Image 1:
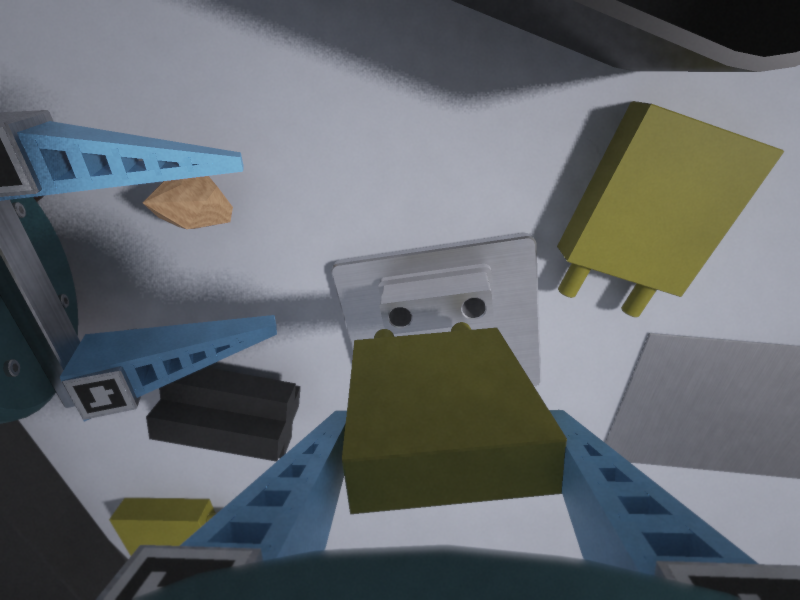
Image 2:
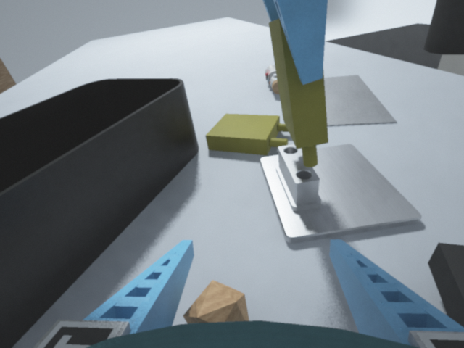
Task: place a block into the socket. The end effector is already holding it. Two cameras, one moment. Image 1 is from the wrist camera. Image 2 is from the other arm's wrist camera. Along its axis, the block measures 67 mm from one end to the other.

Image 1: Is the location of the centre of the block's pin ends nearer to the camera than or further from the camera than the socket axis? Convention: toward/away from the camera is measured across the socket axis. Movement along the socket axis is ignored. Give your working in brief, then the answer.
Image 1: leading end at (422, 334), socket at (436, 313)
Image 2: leading end at (305, 153), socket at (296, 161)
Let g be the gap along the axis, d the offset away from image 1's camera, and s the offset to the right in image 1
s ≈ -4.9 mm
In image 1 it looks 7.1 mm out along the axis: 0.5 g + 0.87 d + 0.03 s = 7.1
In image 2 it looks 4.3 mm out along the axis: 0.83 g + 0.08 d + 0.55 s = 4.3
Solving: g = 8.1 mm, d = 3.7 mm
=> Further
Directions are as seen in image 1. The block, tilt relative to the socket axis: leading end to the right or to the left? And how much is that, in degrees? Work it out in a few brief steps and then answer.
Leading end at (422, 334)
50 mm back along its center line: (443, 425)
If it were straight, that would be at (418, 445)
The difference has a component of 25.1 px to the right
At about 4.18 px/mm, that's 25.1 / 4.18 = 6.0 mm
Its rear end leans asin(6.0 / 50) = 7° that way, so its leading end points to the left
=> 7 deg left
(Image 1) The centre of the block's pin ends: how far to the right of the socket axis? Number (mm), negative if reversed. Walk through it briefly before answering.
Leading end at (422, 334), socket at (436, 313)
Gap along the axis ≈ 8.0 mm
Pushed straight in, it lands at (422, 322)
Its miss has a component of 13.7 px to the left
Scale that way ≈ 2.79 px/mm
Offset = 13.7 / 2.79 = 4.9 mm
=> -4.9
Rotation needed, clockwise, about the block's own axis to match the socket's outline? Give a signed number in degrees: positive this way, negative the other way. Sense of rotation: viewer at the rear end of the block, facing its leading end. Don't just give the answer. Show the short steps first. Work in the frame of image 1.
Across its leading end, its midline runs from (374, 338) to (470, 329)
Matched to the socket, that would run from (375, 342) to (469, 325)
So it's rolled about 6° clockwise
=> -6
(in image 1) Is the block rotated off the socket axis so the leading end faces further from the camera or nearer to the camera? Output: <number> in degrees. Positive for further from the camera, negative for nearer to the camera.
7
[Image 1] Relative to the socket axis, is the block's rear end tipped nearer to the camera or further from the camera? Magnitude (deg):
7 deg nearer
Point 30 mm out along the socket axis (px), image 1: (437, 363)
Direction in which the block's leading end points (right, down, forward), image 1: [-0.05, -0.36, 0.93]
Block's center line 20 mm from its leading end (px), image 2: (301, 119)
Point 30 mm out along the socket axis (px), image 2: (297, 113)
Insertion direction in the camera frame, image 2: [0.13, 0.80, 0.58]
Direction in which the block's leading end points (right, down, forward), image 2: [0.24, 0.86, 0.46]
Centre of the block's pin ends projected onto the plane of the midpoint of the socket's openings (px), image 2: (304, 165)
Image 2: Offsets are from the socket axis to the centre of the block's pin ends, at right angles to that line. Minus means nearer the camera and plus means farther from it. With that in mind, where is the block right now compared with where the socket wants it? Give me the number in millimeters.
-4.2 mm
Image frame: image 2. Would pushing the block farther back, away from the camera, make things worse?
No
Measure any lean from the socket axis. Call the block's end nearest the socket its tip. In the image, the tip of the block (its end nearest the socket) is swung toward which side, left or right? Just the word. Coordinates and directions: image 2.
right
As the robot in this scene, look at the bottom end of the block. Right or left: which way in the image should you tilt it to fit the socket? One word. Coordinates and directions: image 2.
left
